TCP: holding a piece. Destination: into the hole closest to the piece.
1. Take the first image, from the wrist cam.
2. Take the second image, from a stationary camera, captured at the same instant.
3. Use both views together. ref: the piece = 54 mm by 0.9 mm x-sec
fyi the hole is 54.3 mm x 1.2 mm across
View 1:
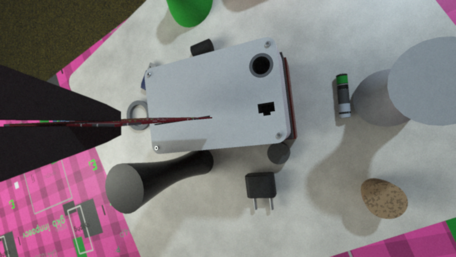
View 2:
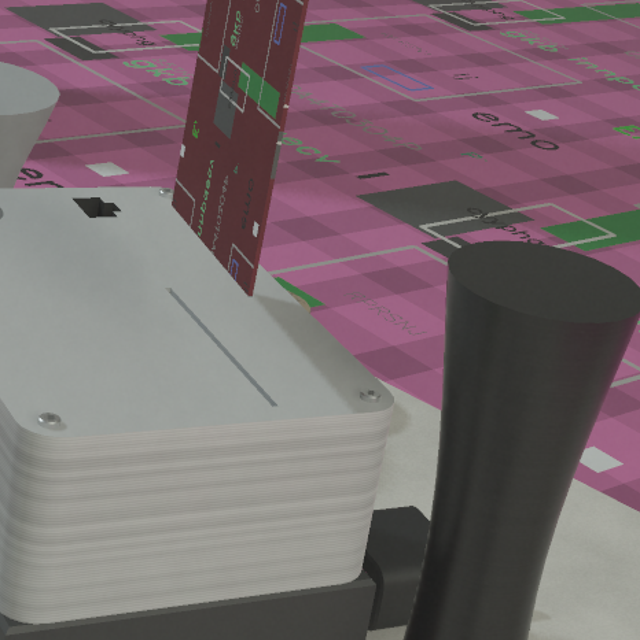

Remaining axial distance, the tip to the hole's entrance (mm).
16.7 mm

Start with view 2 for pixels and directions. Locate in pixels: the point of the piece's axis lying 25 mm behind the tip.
(231, 129)

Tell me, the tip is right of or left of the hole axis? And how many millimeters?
4.6 mm left

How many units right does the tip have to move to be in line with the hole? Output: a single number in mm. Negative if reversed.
4.6

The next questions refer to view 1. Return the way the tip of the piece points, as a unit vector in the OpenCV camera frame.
[0.28, -0.08, 0.96]

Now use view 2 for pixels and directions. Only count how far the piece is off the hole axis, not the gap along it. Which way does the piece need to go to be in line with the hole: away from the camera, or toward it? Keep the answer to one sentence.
It needs to go toward the camera.

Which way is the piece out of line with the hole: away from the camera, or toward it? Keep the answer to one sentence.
It is out of line away from the camera.

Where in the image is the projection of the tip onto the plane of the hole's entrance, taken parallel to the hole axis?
(198, 324)

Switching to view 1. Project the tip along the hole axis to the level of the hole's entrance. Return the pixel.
(190, 118)

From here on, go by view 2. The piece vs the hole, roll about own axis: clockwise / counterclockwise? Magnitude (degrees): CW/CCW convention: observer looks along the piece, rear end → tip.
7 deg clockwise

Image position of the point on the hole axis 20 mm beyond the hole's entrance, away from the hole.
(232, 252)

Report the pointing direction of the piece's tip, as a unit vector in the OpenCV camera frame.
[-0.20, 0.93, 0.30]

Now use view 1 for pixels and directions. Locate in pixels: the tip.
(178, 118)

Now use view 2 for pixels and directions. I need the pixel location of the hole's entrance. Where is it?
(218, 343)

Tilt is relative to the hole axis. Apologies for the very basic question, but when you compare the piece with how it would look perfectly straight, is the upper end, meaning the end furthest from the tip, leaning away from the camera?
Yes

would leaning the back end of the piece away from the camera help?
no

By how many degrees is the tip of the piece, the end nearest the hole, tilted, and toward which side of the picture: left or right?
2° to the left

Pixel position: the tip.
(209, 248)

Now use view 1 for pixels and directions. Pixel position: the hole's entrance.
(180, 120)

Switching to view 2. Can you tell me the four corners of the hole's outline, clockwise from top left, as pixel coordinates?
(166, 290), (172, 289), (276, 403), (270, 404)

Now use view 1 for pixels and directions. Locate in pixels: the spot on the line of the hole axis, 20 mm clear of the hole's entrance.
(165, 120)

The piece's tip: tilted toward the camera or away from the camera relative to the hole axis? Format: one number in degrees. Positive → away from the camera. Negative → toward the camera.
4

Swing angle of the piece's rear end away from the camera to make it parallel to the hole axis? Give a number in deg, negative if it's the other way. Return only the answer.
4

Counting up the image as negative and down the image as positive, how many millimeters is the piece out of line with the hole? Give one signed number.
-2.0 mm

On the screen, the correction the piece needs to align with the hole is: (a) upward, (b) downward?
(b) downward

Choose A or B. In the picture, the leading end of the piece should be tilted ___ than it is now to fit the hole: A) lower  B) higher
A

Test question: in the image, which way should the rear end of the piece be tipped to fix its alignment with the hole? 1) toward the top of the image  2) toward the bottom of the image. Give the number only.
1
